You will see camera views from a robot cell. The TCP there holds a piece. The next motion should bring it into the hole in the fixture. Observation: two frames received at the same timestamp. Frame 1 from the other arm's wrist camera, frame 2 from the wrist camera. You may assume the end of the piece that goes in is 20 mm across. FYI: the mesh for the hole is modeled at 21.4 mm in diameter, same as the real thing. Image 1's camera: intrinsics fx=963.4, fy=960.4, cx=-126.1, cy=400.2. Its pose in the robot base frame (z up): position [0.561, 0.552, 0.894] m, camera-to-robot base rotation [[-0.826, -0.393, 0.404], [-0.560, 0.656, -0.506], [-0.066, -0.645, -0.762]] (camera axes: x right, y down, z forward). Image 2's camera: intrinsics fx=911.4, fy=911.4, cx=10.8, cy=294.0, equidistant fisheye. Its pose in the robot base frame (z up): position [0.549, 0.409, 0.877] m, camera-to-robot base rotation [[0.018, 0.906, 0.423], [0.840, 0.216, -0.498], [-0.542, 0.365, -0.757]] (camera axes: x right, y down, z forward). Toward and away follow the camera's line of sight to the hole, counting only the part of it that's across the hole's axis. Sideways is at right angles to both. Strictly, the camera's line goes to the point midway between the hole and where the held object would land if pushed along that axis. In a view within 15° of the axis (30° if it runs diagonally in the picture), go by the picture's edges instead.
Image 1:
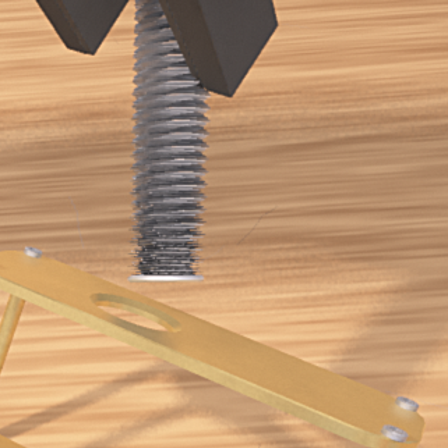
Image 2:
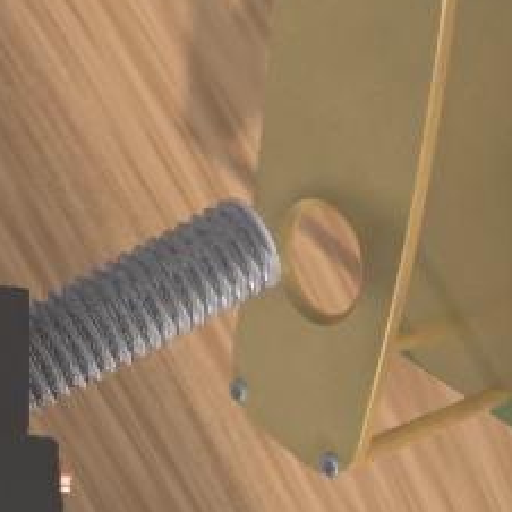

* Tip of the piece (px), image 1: (165,281)
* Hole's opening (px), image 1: (135,311)
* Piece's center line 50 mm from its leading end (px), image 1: (171,86)
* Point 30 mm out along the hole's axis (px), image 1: (179,200)
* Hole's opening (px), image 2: (317,262)
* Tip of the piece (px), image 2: (254,240)
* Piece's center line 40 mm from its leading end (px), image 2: (75,335)
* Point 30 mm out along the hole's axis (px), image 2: (193,289)
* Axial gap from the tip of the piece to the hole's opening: 7.9 mm
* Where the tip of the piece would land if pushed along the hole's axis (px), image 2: (284,234)
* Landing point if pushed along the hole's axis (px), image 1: (154,309)

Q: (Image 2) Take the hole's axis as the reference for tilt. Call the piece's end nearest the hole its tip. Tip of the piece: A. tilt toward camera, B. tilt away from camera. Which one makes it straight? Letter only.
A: B

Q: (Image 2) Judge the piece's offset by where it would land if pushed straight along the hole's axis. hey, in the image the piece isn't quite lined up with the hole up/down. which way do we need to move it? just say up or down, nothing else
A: down

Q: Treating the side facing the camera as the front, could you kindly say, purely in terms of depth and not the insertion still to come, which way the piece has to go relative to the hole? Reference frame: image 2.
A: Toward the front

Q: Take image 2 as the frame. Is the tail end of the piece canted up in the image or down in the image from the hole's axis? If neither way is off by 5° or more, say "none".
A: Down
